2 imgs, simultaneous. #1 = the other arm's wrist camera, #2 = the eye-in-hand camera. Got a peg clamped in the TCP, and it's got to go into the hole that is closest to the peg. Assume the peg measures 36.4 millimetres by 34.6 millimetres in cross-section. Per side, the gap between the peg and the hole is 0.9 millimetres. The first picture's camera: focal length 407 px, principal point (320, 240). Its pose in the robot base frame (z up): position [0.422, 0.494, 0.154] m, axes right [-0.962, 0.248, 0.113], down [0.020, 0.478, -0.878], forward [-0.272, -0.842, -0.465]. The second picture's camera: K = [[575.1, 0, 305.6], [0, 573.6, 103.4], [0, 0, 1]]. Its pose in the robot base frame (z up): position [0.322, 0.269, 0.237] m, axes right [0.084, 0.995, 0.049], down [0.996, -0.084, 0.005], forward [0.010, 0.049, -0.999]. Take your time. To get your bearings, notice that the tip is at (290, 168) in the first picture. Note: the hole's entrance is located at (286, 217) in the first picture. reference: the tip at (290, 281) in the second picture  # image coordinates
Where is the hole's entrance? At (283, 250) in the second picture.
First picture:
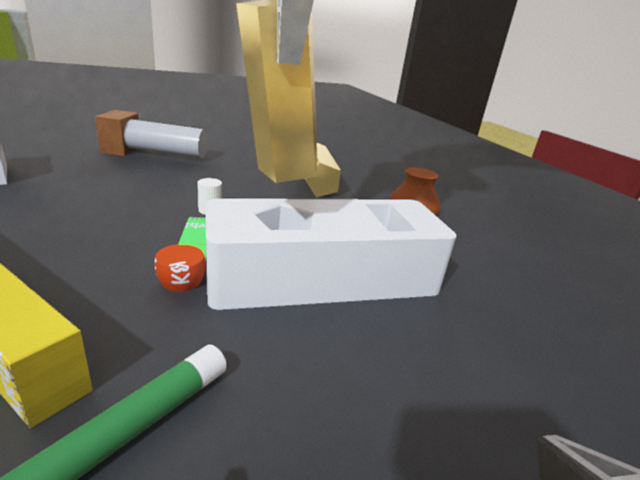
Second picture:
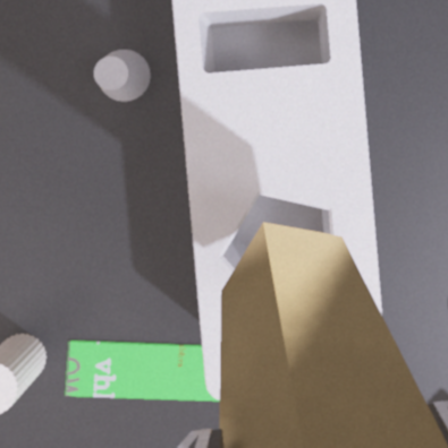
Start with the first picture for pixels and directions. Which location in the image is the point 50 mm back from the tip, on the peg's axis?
(283, 80)
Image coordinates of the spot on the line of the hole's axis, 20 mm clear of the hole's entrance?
(288, 187)
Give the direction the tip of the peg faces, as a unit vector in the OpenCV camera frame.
[0.04, 0.82, 0.57]
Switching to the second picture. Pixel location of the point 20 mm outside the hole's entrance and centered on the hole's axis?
(283, 267)
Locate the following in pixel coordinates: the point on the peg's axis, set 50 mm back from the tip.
(319, 403)
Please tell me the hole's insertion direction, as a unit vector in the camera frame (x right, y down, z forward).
[-0.05, -0.01, 1.00]
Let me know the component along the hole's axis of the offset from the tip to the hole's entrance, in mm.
32 mm
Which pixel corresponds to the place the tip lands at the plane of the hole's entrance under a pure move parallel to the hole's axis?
(288, 250)
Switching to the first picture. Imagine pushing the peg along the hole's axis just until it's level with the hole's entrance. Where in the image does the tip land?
(286, 218)
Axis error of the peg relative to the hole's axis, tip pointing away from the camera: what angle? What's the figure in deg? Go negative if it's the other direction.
6
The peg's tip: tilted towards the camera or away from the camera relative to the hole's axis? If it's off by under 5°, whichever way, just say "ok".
away
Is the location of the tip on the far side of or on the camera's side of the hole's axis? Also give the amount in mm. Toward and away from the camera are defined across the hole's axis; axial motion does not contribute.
camera's side, 2 mm
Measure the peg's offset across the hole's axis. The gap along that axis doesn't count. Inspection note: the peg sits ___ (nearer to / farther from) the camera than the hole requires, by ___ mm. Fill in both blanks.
Nearer to, 2 mm
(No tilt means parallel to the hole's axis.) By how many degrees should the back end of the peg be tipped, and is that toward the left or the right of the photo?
9°, toward the right.
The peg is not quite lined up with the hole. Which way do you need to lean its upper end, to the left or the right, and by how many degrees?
To the right, 9°
